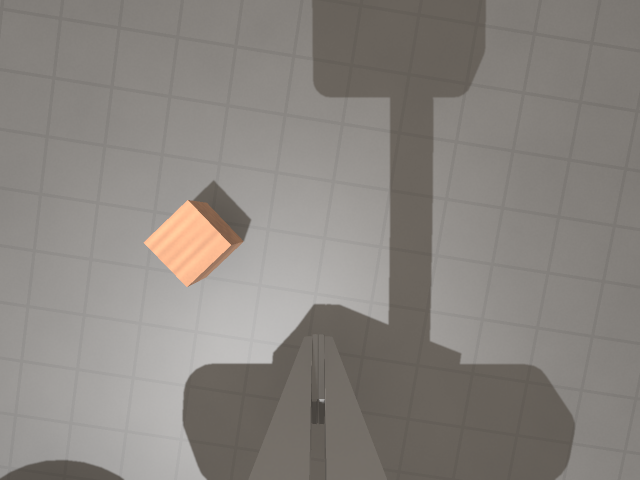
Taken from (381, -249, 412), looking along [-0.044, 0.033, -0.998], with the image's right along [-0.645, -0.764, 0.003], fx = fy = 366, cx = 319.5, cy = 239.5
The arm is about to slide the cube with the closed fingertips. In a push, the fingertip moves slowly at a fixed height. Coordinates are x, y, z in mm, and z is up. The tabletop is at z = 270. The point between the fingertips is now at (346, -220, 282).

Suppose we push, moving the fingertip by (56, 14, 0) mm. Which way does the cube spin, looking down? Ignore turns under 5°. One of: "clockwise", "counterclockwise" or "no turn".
clockwise

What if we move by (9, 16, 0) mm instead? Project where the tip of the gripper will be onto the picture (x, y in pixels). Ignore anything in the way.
(268, 356)

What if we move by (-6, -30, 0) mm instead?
(394, 306)

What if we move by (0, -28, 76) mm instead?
(462, 402)

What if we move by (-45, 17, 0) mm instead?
(363, 468)

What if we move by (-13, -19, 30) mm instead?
(401, 376)
